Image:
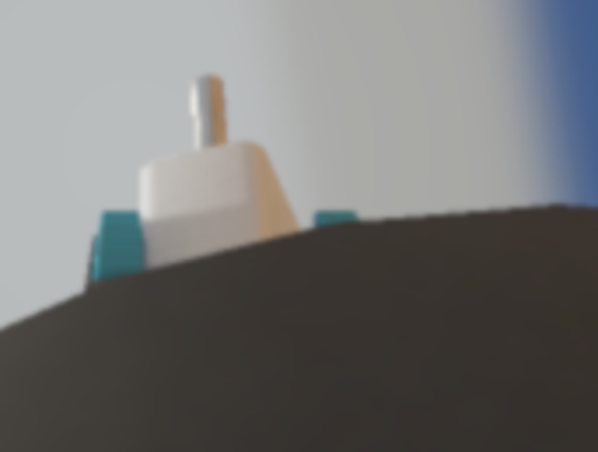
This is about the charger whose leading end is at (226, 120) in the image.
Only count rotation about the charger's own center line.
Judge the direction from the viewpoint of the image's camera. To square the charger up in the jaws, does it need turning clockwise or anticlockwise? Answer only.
Clockwise
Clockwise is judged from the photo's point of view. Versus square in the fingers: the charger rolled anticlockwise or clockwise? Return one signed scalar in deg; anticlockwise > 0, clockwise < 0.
20
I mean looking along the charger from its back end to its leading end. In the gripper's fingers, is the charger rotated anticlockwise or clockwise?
Anticlockwise
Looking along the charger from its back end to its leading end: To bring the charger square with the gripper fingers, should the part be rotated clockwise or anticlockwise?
Clockwise
